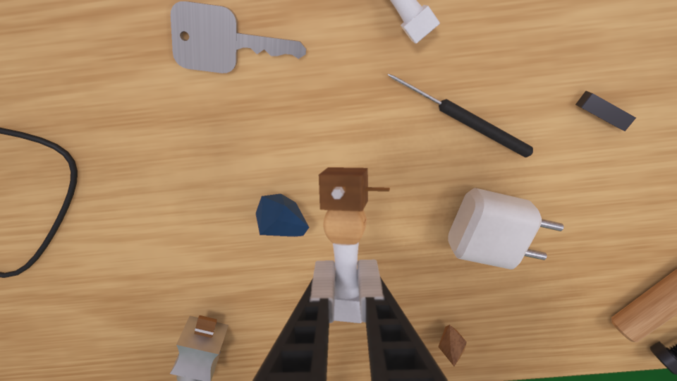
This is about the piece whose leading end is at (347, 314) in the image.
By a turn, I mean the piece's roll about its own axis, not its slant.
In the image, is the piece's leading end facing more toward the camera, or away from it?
Away
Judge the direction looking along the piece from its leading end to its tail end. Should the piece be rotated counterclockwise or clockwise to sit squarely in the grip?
Clockwise
